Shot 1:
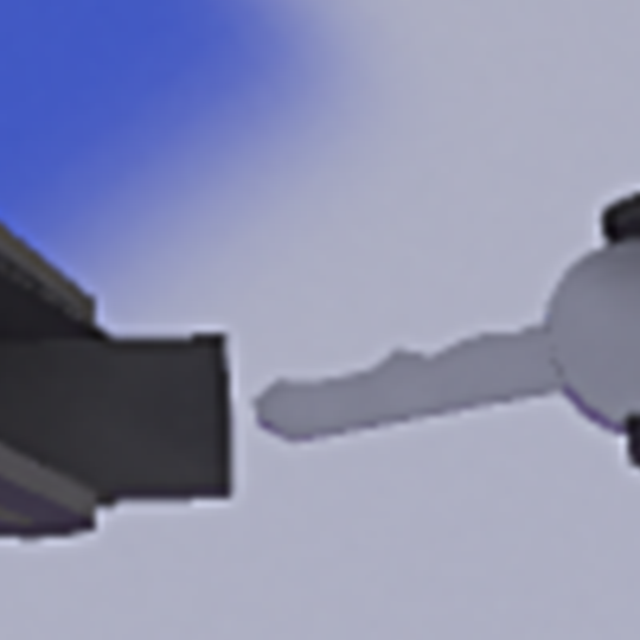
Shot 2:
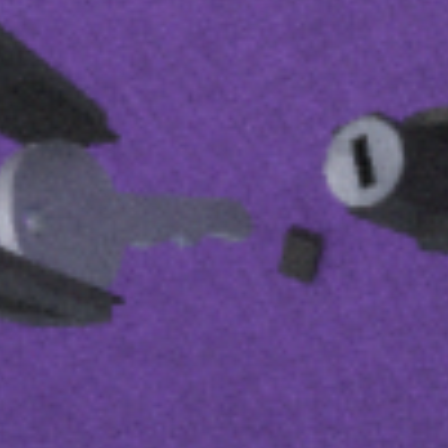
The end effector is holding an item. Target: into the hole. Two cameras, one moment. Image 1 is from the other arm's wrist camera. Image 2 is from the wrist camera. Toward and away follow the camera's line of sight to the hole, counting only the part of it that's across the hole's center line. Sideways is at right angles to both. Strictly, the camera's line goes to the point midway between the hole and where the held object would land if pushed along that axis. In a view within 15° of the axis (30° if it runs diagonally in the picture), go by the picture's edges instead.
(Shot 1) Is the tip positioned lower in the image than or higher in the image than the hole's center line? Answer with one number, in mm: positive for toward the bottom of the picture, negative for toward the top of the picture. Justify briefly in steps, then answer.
Tip at [255, 412], hole at [228, 417]
Gap along the axis ≈ 3.7 mm
Pushed straight in, it lands at [220, 413]
Its miss has a component of 4.7 px toward the top of the picture
Scale that way ≈ 10.19 px/mm
Offset = 4.7 / 10.19 = 0.5 mm
Final answer: -0.5
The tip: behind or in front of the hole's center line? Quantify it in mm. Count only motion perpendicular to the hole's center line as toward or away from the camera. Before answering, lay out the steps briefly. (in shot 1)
Shot 1: tip at [255, 412], hole at [228, 417]
Shot 2: tip at [246, 224], hole at [363, 162]
Let g be the gap along the axis, d the offset away from shot 1's camera, and s the offset downward in shot 1
s ≈ -0.5 mm
In shot 1 it looks 2.8 mm out along the axis: 1.0 g - 0.04 d = 2.8
In shot 2 it looks 16.2 mm across the axis (down is positive): 0.76 d - 0.65 s = 16.2
Solving: g = 3.6 mm, d = 20.9 mm
Final answer: Behind, 20.9 mm
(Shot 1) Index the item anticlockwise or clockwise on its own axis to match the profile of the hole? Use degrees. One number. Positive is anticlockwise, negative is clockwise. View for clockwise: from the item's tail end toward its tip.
9
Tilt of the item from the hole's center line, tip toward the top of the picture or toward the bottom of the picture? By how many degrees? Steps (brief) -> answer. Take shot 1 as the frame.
Tip at [255, 412]
30 mm back along its center line: [534, 358]
If it were straight, that would be at [542, 407]
The difference has a component of 49.2 px toward the top of the picture
At about 9.5 px/mm, that's 49.2 / 9.5 = 5.2 mm
Its tail end leans asin(5.2 / 30) = 10° that way, so its tip points toward the bottom of the picture
Final answer: Down, 10°
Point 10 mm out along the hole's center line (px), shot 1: [337, 414]
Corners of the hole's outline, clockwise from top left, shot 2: [350, 140], [366, 133], [376, 184], [360, 190]
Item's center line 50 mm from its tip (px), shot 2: [20, 221]
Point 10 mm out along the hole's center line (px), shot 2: [326, 146]
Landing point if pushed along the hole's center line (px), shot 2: [260, 229]
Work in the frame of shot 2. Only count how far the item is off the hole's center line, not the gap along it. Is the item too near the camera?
No
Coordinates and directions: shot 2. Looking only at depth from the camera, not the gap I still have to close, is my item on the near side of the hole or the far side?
It's on the far side.
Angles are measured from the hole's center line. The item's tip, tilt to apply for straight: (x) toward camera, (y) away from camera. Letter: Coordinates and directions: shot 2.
x
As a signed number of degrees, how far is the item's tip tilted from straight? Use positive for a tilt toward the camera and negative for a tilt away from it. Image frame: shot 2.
-6°
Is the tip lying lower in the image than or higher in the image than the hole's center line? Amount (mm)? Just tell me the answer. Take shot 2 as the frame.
Lower, 15.3 mm
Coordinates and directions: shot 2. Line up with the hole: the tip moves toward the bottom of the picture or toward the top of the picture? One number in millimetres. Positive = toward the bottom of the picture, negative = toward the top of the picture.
-15.3
